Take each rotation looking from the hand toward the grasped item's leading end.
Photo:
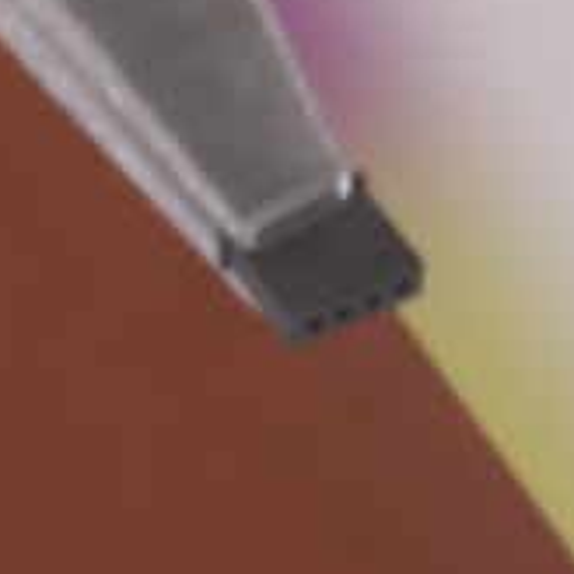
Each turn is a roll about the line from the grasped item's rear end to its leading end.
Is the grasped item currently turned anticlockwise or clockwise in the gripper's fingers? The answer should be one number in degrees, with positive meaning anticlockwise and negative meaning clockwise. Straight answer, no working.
13
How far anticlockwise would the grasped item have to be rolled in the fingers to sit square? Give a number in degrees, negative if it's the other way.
-13
